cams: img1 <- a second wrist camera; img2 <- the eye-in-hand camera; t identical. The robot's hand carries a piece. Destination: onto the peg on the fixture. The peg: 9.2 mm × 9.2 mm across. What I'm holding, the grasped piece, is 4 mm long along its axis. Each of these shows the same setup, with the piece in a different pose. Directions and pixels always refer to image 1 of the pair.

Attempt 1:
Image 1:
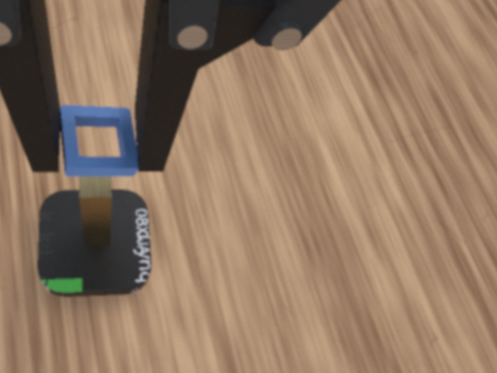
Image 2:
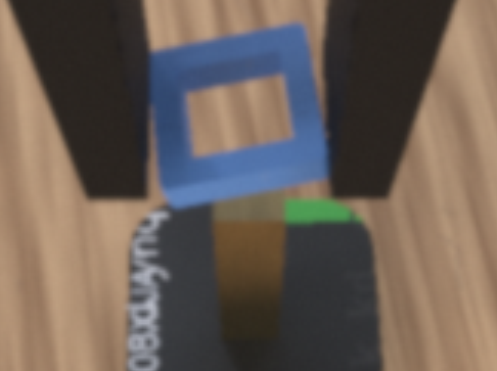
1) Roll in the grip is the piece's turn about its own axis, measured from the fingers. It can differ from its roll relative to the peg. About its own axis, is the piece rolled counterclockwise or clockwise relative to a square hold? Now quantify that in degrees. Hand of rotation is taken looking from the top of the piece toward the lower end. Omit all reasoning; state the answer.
6 deg counterclockwise

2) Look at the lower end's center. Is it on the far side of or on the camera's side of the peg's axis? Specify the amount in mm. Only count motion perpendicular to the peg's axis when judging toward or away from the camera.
1.7 mm to the far side

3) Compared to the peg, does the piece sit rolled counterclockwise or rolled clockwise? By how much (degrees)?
6 deg counterclockwise

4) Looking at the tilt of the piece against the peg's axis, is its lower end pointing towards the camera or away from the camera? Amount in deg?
0 deg

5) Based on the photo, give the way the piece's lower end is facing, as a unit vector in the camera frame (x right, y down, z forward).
[-0.28, 0.39, 0.88]

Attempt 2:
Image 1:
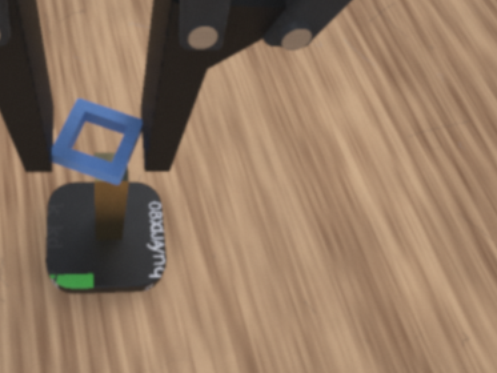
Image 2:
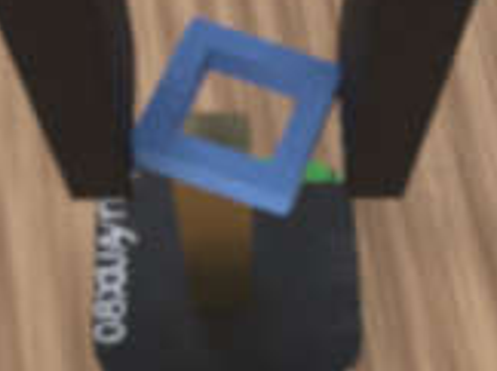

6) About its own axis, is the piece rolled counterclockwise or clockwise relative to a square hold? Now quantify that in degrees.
22 deg clockwise

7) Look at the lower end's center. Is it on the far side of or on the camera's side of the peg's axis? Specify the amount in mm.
1.7 mm to the far side

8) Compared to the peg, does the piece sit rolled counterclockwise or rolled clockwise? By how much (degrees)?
22 deg clockwise

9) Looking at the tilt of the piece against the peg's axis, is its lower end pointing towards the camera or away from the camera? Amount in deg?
2 deg away

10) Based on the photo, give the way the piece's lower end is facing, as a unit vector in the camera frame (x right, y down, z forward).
[-0.09, 0.39, 0.92]
